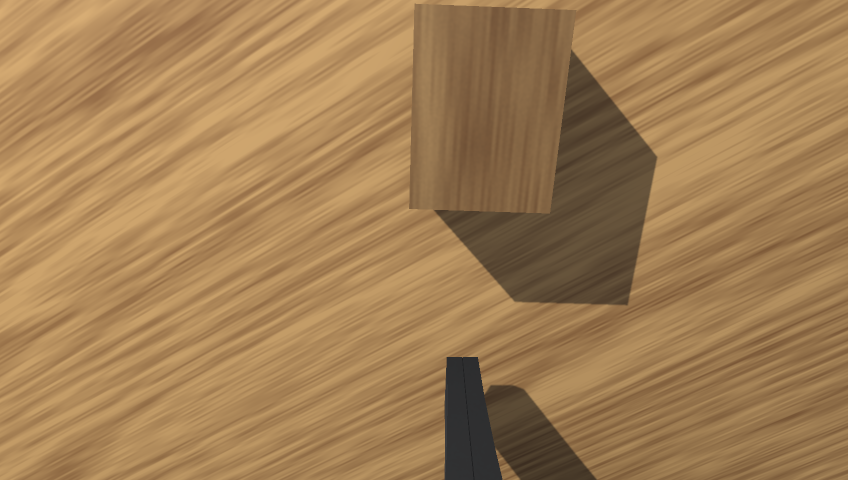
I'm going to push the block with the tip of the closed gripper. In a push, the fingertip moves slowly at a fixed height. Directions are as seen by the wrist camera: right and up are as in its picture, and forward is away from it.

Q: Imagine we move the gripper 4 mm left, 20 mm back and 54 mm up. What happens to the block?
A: It slides, and turns clockwise by about 10° (seen from above).

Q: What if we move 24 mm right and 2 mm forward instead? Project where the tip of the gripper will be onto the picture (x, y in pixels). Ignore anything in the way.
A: (554, 374)

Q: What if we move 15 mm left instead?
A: (399, 377)

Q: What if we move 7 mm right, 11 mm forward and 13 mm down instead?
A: (483, 413)
